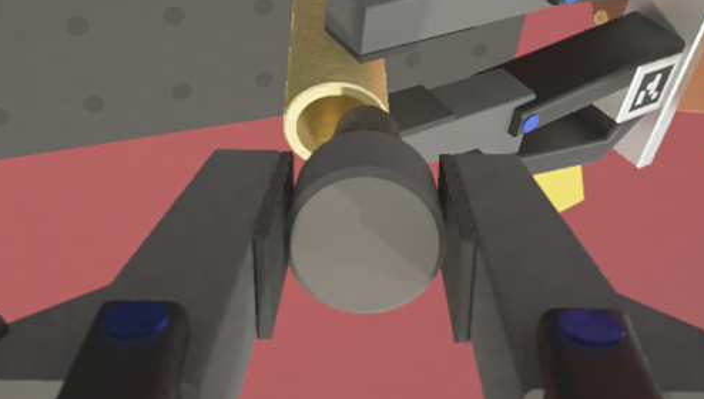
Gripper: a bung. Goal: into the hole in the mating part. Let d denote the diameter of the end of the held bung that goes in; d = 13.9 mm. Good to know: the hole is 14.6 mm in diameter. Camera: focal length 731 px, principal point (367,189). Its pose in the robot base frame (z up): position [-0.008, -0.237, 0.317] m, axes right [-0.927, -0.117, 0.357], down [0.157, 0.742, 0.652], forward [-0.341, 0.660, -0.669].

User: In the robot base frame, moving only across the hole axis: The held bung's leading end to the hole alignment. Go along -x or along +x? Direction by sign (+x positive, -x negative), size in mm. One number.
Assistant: +4.7

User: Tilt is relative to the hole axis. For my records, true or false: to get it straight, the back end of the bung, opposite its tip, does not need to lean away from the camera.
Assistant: False

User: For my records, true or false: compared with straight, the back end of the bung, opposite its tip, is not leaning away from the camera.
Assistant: True

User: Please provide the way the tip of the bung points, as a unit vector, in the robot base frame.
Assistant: [-0.38, 0.33, -0.86]

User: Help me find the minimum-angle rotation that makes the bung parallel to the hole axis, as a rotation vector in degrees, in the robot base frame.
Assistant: [-19, -5, 6]

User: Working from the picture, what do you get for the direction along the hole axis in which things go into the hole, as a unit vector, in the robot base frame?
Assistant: [-0.33, 0.00, -0.95]

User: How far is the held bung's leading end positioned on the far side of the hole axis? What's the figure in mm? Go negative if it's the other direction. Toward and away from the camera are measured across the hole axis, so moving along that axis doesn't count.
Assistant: -1.1

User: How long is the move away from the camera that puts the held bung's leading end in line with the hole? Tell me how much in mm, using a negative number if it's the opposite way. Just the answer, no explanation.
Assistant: +1.1

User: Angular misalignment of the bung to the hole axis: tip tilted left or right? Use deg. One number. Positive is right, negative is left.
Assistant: +2

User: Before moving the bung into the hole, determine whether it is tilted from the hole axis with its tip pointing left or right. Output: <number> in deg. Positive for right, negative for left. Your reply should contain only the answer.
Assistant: +2
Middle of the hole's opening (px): (336,128)
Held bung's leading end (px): (366,136)
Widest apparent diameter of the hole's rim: 82 px
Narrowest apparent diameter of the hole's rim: 66 px
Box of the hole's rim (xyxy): [295, 94, 377, 160]
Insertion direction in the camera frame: [-0.04, -0.67, 0.74]
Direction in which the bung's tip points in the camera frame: [0.00, -0.37, 0.93]
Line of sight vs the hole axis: 37 degrees
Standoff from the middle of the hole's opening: 3.9 mm
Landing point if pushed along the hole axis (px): (366,122)
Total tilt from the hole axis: 20 degrees
